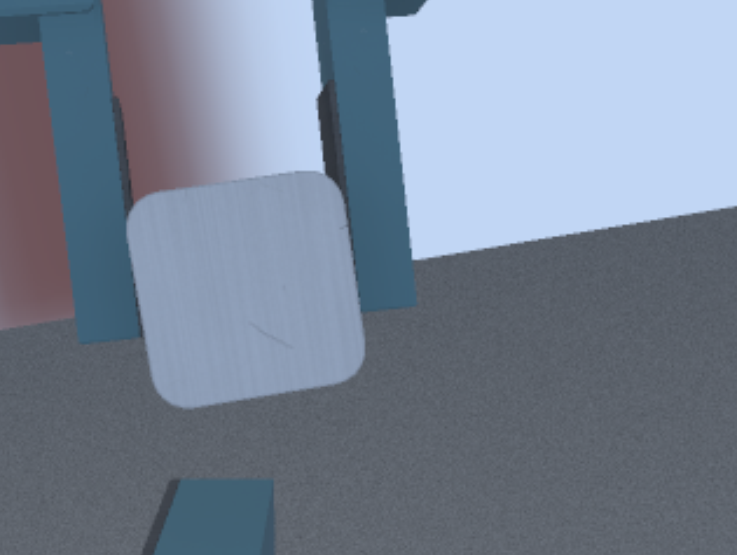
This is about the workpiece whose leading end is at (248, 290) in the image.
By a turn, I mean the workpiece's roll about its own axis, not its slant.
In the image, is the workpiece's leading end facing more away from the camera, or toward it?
Toward
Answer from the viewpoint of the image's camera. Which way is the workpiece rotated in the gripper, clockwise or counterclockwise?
Counterclockwise
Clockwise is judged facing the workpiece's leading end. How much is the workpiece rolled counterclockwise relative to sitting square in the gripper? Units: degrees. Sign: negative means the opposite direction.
3
